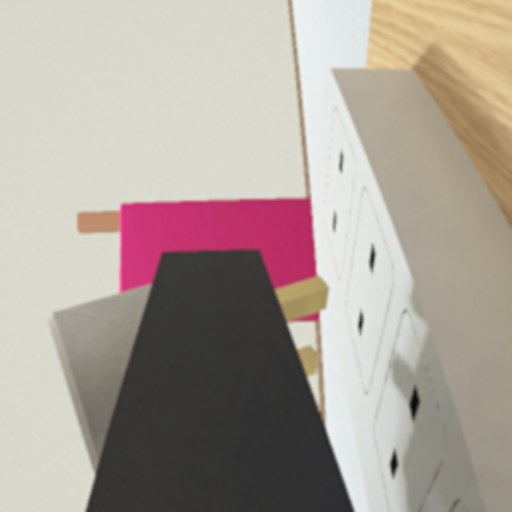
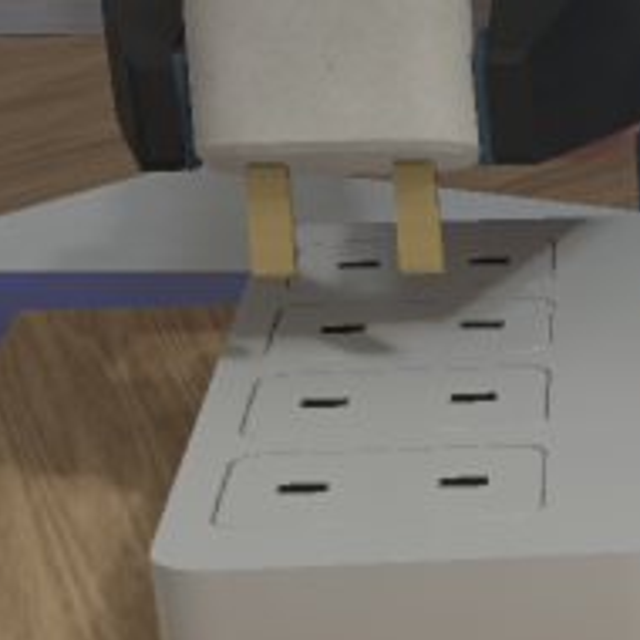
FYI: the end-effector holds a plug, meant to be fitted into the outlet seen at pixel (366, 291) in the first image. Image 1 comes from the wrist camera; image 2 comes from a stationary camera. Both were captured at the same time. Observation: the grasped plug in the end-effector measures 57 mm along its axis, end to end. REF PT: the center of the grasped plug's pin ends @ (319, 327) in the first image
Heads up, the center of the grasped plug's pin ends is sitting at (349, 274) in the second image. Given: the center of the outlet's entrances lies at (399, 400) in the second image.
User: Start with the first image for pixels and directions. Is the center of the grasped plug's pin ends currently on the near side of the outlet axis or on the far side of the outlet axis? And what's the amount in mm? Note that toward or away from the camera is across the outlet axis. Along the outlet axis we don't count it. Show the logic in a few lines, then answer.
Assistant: The first image: tip at (319, 327), outlet at (366, 291)
The second image: tip at (349, 274), outlet at (399, 400)
Let g be the gap along the axis, d the offset away from the first image's camera, and s the offset downward in the first image
s ≈ 7.9 mm
In the first image it looks 10.6 mm out along the axis: 0.97 g + 0.23 d - 0.01 s = 10.6
In the second image it looks -5.5 mm across the axis (right is positive): 0.65 d + 0.76 s = -5.5
Solving: g = 15.2 mm, d = -17.7 mm
=> 17.7 mm to the near side
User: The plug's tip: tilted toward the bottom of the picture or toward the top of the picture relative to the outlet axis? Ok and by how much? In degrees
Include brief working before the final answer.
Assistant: Tip at (319, 327)
50 mm back along its center line: (103, 397)
If it were straight, that would be at (95, 333)
The difference has a component of 59.1 px toward the bottom of the picture
At about 4.66 px/mm, that's 59.1 / 4.66 = 12.7 mm
Its rear end leans asin(12.7 / 50) = 15° that way, so its tip points toward the top of the picture
=> 15° up
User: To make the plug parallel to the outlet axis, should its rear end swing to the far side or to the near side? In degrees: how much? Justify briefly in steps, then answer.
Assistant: If it were straight, the plug would be seen about 81° from end-on
It's seen about 67° from end-on
Its rear end leans 81 - 67 = 14° to the near side, so its tip points to the far side
=> 14° to the far side
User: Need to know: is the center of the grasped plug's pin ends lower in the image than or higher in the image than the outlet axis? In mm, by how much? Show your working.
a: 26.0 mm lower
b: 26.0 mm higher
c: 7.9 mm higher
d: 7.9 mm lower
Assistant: Tip at (319, 327), outlet at (366, 291)
Gap along the axis ≈ 15.2 mm
Pushed straight in, it lands at (385, 324)
Its miss has a component of 33.1 px toward the bottom of the picture
Scale that way ≈ 4.18 px/mm
Offset = 33.1 / 4.18 = 7.9 mm
=> d
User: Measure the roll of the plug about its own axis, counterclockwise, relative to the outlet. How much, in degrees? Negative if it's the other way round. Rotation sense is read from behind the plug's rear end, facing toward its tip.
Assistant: -2
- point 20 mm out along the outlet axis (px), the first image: (288, 294)
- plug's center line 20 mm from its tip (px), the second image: (339, 144)
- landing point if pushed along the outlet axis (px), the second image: (359, 370)
